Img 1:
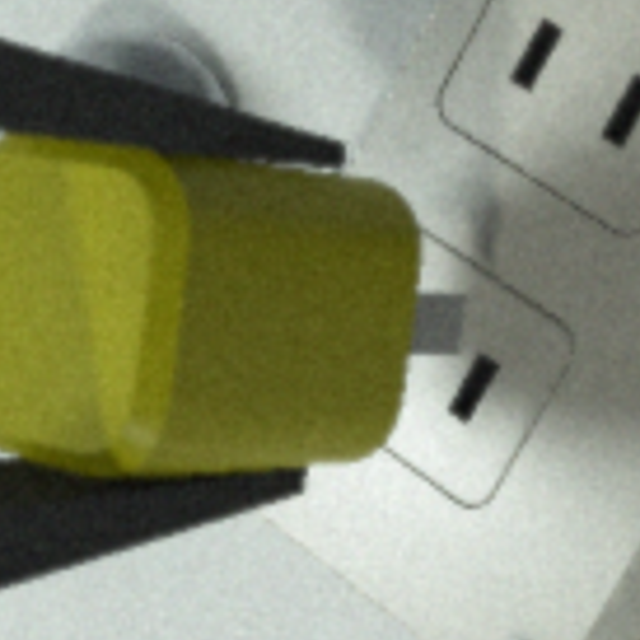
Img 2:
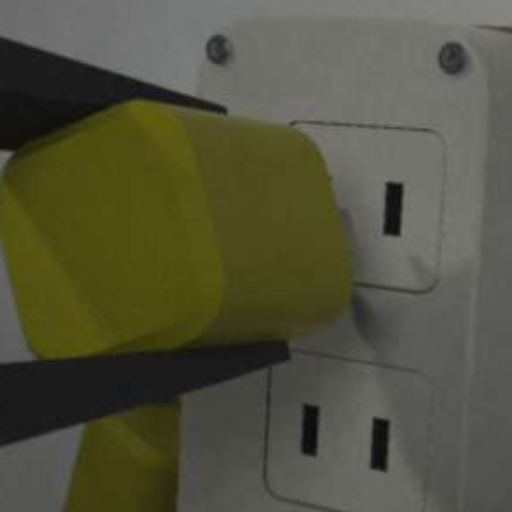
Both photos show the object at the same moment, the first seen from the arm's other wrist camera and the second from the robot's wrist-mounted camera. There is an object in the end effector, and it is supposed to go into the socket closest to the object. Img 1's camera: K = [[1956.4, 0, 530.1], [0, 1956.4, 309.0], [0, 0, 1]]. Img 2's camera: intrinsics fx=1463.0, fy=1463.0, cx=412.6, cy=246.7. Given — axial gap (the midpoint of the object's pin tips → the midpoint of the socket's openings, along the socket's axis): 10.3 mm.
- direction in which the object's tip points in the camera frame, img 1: [0.55, 0.03, 0.84]
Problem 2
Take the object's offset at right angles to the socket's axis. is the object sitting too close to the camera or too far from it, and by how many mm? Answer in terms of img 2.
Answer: too far from the camera, 1.1 mm
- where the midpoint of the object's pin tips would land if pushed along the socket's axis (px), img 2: (353, 241)
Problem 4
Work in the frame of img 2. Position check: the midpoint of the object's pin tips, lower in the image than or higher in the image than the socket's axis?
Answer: lower
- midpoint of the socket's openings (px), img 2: (357, 205)
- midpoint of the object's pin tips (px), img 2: (312, 245)
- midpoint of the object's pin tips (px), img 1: (410, 316)
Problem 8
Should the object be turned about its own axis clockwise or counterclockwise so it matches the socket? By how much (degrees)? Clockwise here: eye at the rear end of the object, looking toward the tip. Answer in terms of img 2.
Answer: clockwise, 23°
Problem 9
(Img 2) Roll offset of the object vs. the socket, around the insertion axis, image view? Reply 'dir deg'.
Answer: ccw 23
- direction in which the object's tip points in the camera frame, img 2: [0.40, 0.01, 0.91]
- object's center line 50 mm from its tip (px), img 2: (102, 240)
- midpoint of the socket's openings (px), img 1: (429, 357)
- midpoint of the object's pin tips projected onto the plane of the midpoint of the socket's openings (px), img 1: (455, 318)
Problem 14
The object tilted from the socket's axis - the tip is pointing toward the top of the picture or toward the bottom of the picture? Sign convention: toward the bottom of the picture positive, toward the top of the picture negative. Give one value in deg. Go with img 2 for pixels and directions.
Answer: 3
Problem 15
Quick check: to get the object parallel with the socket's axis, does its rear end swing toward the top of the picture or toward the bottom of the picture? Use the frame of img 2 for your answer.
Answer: down
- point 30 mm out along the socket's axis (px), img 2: (228, 211)
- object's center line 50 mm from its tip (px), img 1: (56, 300)
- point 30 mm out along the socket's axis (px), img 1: (286, 357)
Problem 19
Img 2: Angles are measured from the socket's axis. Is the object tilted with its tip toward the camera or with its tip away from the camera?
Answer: It's tilted 8° with its tip away from the camera.
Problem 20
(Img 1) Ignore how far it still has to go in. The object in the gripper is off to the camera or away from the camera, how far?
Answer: To the camera, 3.0 mm.
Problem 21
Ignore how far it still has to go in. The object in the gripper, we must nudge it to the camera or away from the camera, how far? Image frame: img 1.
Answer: Away from the camera, 3.0 mm.
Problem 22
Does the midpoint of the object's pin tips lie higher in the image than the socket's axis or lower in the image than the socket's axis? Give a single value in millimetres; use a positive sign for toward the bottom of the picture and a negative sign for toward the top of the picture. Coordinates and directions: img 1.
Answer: -4.5
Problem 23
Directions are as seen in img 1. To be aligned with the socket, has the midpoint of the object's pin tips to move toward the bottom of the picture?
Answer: yes
